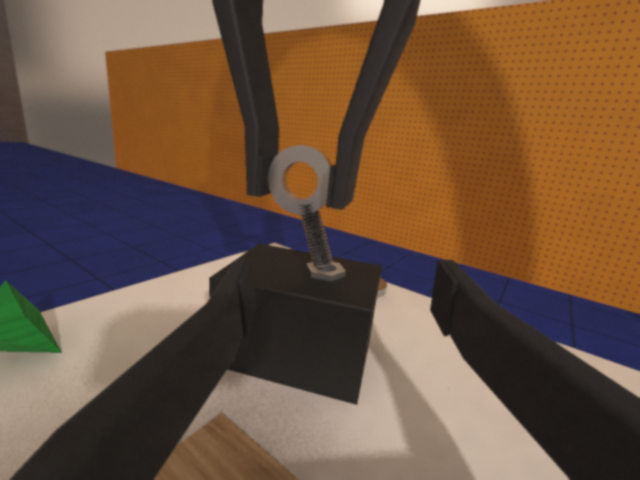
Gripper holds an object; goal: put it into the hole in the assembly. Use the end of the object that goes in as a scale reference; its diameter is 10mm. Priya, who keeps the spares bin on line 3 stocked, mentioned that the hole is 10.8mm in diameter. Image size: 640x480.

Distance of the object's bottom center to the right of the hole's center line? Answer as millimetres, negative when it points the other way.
-1.3
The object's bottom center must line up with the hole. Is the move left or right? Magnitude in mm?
Right, 1.3 mm
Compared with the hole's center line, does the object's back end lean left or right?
Left
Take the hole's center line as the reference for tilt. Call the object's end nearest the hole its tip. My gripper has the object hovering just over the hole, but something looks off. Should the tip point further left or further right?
Further left.
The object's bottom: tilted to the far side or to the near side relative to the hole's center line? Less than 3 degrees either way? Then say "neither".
Near side
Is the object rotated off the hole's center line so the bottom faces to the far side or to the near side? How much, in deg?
Near side, 6.5 degrees
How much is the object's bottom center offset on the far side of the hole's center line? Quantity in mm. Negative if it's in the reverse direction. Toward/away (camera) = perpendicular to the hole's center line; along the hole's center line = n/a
-5.2
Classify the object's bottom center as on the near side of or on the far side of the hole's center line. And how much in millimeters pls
Near side, 5.2 mm
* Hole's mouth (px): (325, 267)
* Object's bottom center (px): (323, 264)
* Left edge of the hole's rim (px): (315, 266)
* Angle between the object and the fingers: 20.8 degrees
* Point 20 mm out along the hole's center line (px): (330, 229)
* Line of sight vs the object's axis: 75.3 degrees
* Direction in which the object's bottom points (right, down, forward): [0.24, 0.95, 0.18]
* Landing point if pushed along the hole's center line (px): (322, 271)
